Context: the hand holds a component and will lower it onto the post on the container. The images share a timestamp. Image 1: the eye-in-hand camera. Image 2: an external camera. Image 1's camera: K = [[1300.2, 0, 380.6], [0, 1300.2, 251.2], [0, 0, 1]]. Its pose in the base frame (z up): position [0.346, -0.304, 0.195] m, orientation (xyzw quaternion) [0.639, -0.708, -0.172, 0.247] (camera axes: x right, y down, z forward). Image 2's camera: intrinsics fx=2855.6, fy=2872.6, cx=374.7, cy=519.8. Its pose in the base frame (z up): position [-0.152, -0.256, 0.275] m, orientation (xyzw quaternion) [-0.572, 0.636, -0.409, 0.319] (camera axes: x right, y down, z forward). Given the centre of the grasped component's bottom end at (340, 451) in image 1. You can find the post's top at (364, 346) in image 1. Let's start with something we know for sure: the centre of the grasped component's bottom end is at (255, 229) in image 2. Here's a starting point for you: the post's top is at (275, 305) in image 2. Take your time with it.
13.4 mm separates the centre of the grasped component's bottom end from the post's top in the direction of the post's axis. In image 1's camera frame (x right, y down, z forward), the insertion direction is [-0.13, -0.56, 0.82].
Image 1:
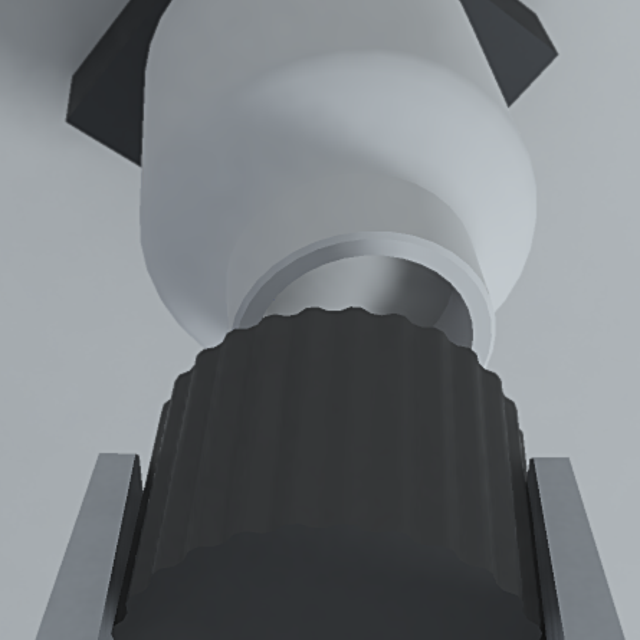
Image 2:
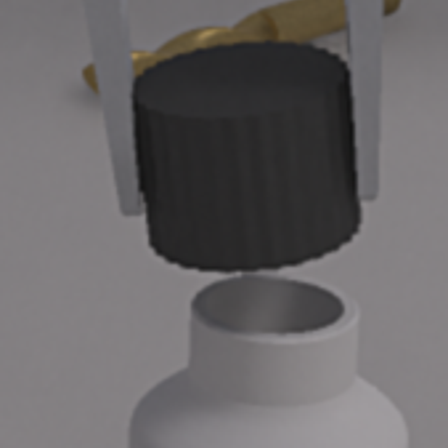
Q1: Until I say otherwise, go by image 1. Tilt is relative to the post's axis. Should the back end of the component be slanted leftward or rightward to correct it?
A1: It should be slanted rightward.

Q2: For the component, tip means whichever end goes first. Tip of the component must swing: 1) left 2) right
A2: 1

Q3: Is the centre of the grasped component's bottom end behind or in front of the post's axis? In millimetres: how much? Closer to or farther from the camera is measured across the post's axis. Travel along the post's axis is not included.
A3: behind, 1 mm

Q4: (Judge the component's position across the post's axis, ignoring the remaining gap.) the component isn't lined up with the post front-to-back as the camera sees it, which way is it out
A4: back, away from the camera
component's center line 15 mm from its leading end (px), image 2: (245, 139)
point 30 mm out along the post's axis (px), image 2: (284, 126)
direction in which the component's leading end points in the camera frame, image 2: [0.08, 0.87, 0.48]
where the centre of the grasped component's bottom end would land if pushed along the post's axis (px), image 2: (251, 308)
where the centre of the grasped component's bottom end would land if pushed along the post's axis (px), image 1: (327, 360)
